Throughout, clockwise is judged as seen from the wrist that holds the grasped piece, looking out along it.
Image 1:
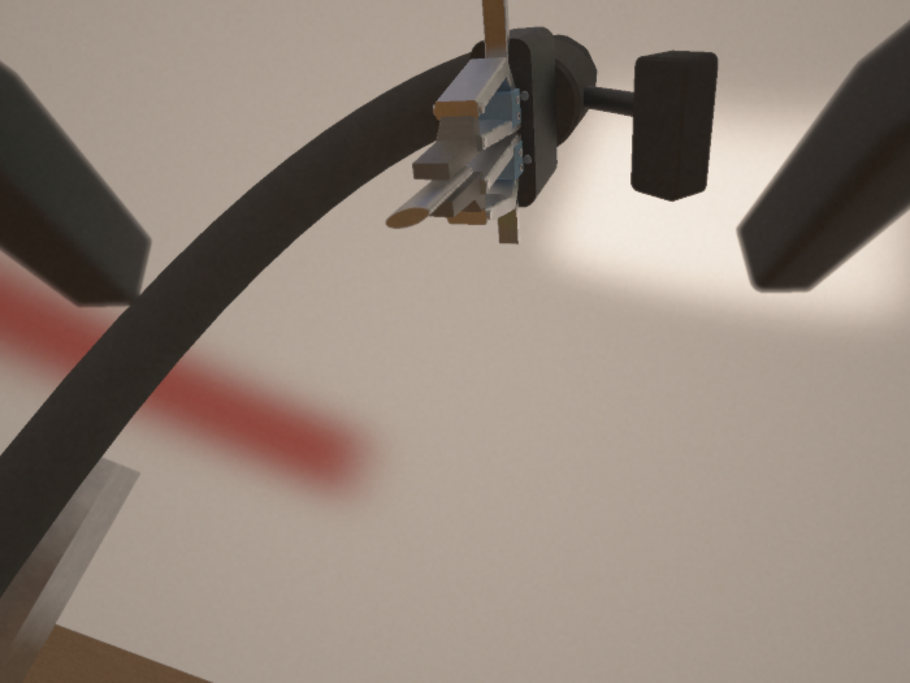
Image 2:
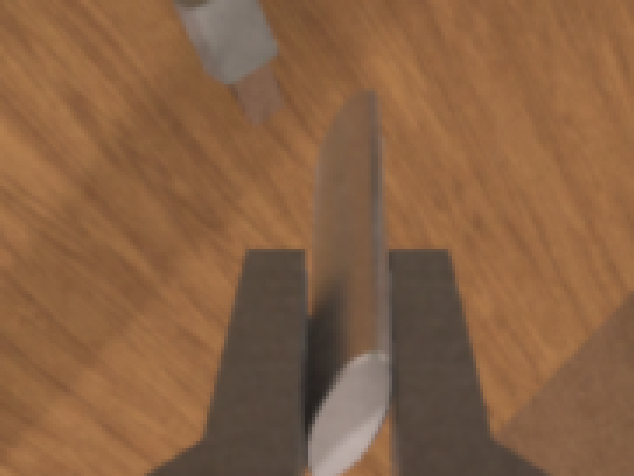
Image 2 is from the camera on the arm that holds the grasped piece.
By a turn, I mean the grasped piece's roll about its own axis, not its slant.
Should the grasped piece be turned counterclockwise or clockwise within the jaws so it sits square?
Counterclockwise
